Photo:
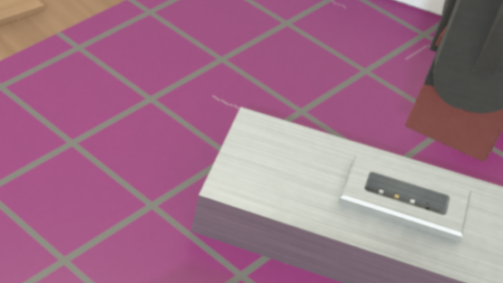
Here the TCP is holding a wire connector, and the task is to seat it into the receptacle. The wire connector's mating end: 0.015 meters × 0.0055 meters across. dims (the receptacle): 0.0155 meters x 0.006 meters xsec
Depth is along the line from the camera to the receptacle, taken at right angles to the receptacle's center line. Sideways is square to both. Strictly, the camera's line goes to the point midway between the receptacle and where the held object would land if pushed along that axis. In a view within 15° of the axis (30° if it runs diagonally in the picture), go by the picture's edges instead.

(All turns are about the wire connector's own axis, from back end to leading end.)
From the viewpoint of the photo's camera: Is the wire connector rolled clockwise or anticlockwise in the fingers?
Clockwise

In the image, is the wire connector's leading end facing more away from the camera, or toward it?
Away

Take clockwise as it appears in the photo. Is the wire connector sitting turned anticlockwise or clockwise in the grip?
Clockwise
